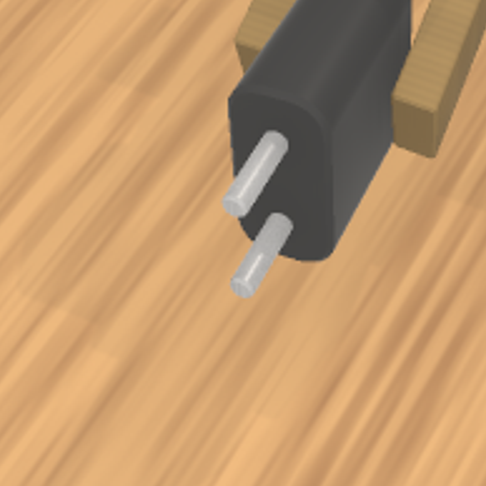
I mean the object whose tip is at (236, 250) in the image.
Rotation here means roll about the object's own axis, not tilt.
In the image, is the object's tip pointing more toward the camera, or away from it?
Toward
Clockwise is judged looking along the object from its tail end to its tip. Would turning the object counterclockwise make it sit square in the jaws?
Yes
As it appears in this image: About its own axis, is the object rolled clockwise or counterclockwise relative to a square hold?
Counterclockwise
